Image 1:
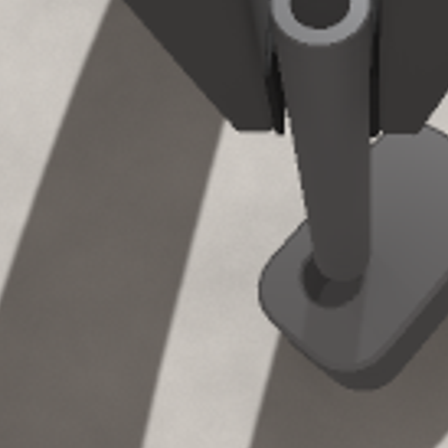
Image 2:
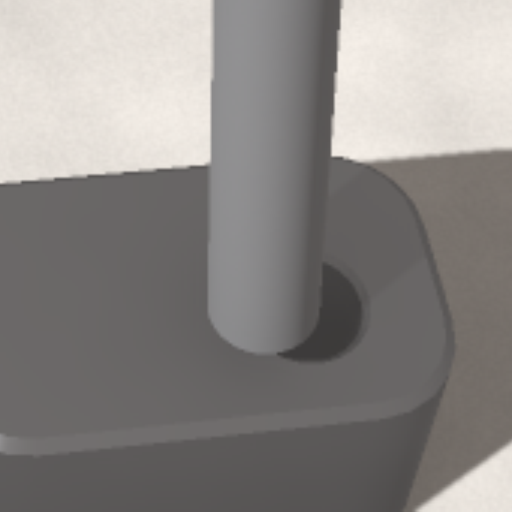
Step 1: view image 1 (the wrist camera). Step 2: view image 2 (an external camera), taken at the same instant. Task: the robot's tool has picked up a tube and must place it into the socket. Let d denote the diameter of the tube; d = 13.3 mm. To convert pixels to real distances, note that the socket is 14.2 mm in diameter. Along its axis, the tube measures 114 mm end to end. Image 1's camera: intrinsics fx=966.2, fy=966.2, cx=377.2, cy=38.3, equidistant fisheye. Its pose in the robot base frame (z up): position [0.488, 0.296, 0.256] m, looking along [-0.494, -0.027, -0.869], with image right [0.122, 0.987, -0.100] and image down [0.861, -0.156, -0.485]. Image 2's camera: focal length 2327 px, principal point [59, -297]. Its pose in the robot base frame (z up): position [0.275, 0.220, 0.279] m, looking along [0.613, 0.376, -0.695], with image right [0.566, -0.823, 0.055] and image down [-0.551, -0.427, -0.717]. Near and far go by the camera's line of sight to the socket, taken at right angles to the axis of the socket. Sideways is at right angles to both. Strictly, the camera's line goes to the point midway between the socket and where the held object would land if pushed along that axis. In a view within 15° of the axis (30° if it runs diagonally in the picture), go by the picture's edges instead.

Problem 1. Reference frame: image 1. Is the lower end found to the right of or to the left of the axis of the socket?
Right
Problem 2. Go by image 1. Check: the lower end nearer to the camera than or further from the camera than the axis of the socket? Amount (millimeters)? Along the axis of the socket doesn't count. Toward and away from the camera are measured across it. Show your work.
Image 1: lower end at [342, 254], socket at [331, 276]
Image 2: lower end at [263, 305], socket at [304, 303]
Let g be the gap along the axis, d the offset away from image 1's camera, and s the offset to the right in image 1
s ≈ 4.7 mm
In image 1 it looks 3.3 mm out along the axis: 0.3 g + 0.95 d - 0.03 s = 3.3
In image 2 it looks -1.5 mm out along the axis: 0.54 g - 0.84 d - 0.02 s = -1.5
Solving: g = 2.0 mm, d = 3.0 mm
=> 3.0 mm further
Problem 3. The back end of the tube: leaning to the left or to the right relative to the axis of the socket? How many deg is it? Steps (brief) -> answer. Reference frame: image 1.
Lower end at [342, 254]
50 mm back along its center line: [335, 179]
If it were straight, that would be at [307, 180]
The difference has a component of 25.9 px to the right
At about 5.26 px/mm, that's 25.9 / 5.26 = 4.9 mm
Its back end leans asin(4.9 / 50) = 6° that way, so its lower end points to the left
=> 6° right
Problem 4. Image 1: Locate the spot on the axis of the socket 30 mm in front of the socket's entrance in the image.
[310, 239]
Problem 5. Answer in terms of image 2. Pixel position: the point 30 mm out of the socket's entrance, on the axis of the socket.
[339, 159]
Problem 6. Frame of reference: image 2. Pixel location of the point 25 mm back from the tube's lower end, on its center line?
[269, 173]
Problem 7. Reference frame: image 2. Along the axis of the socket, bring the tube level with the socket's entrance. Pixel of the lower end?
[261, 315]
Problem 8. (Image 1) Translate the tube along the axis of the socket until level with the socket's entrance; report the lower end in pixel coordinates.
[343, 256]
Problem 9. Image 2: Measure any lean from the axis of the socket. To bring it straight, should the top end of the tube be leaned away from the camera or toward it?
Lean it 2 degrees toward the camera.
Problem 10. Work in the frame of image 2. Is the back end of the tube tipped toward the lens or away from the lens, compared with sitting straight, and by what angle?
Away from the lens, 2°
